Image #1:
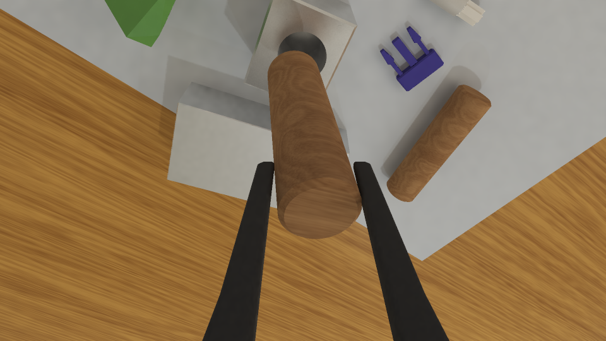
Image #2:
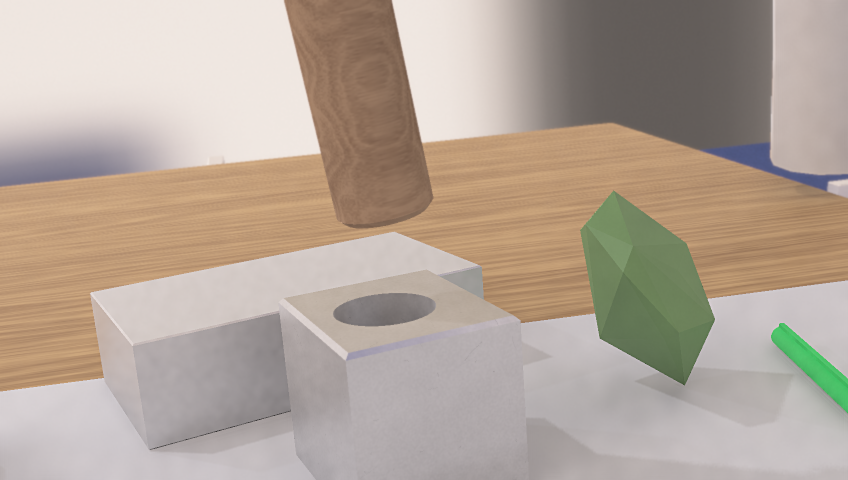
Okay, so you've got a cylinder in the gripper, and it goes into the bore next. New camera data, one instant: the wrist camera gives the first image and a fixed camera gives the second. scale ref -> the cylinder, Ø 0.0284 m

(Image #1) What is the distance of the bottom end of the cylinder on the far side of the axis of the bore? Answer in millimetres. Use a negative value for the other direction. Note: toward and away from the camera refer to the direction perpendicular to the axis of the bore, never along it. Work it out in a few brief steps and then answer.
Image #1: leading end at (293, 74), bore at (302, 56)
Image #2: leading end at (386, 213), bore at (384, 308)
Let g be the gap along the axis, d the offset away from image #1's camera, and s the offset to the right in image #1
s ≈ -4.1 mm
In image #1 it looks 9.5 mm out along the axis: 0.33 g + 0.94 d + 0.03 s = 9.5
In image #2 it looks 27.1 mm out along the axis: 0.95 g + 0.25 d - 0.19 s = 27.1
Solving: g = 27.6 mm, d = 0.6 mm
=> 0.6
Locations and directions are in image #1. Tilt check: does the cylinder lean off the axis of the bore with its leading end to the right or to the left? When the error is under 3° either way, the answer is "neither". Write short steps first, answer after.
Leading end at (293, 74)
50 mm back along its center line: (302, 122)
If it were straight, that would be at (288, 117)
The difference has a component of 15.1 px to the right
At about 2.25 px/mm, that's 15.1 / 2.25 = 6.7 mm
Its back end leans asin(6.7 / 50) = 8° that way, so its leading end points to the left
=> left
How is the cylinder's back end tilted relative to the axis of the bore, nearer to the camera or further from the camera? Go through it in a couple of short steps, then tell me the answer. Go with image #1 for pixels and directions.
If it were straight, the cylinder would be seen about 22° from end-on
It's seen about 25° from end-on
Its back end leans 25 - 22 = 3° further from the camera, so its leading end points nearer to the camera
=> further
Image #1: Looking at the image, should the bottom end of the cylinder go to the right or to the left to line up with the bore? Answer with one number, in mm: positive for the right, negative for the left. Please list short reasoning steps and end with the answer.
Leading end at (293, 74), bore at (302, 56)
Gap along the axis ≈ 27.5 mm
Pushed straight in, it lands at (295, 57)
Its miss has a component of 6.8 px to the left
Scale that way ≈ 1.64 px/mm
Offset = 6.8 / 1.64 = 4.1 mm
=> 4.1
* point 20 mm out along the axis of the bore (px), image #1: (301, 69)
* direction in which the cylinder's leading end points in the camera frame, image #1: [-0.11, -0.63, 0.77]
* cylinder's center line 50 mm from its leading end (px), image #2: (347, 40)
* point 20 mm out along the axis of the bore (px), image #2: (378, 242)
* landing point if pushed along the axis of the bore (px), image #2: (394, 304)
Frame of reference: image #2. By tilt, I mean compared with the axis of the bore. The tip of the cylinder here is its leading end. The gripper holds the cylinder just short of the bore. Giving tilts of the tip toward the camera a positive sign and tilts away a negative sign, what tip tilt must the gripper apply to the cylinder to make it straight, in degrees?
+3°
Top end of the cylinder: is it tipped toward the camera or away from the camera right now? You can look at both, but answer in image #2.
toward
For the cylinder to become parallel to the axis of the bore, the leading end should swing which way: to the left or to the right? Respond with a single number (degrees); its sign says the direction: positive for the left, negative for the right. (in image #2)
7
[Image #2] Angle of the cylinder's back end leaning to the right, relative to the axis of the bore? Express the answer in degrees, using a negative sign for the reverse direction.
-7
